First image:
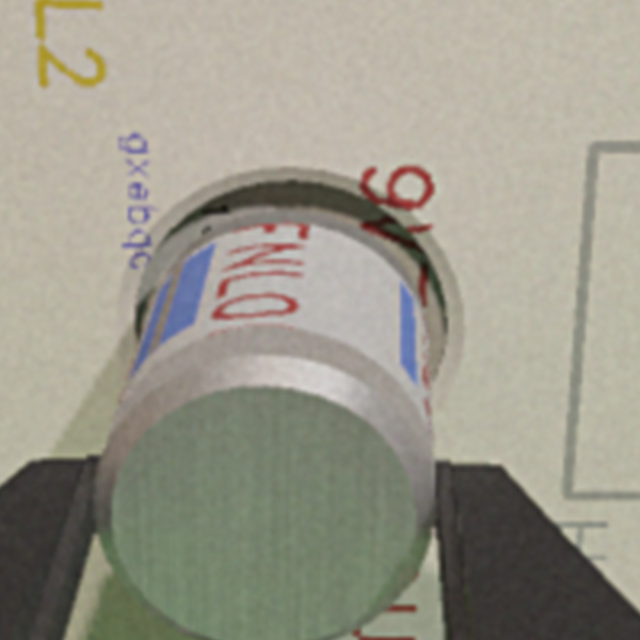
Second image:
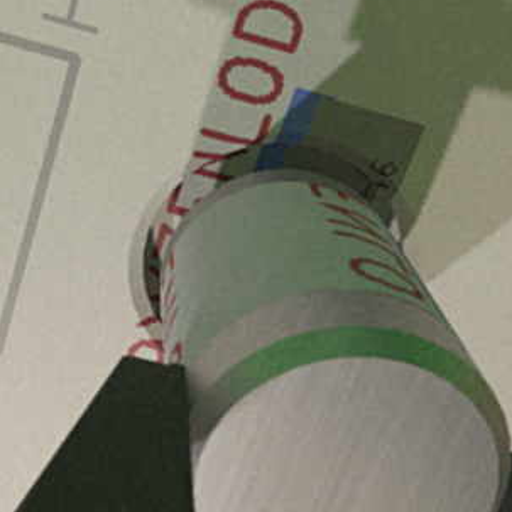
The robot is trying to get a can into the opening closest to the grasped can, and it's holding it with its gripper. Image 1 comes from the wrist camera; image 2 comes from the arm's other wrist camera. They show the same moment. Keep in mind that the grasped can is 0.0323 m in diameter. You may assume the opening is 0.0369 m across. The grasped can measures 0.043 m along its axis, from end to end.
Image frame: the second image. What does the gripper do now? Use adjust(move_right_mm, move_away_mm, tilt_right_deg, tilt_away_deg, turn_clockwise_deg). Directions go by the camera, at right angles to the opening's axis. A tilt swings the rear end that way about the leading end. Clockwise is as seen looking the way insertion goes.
adjust(-0.1, -0.1, -1, 0, 0)
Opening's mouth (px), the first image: [292, 331]
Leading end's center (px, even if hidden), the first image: [290, 332]
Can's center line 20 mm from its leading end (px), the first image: [280, 409]
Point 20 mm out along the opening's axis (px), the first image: [284, 406]
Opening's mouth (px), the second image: [274, 270]
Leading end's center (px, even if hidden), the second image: [275, 272]
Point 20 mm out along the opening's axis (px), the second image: [296, 349]
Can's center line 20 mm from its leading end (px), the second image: [301, 350]
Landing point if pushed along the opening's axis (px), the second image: [275, 270]
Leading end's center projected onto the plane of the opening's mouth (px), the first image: [290, 331]
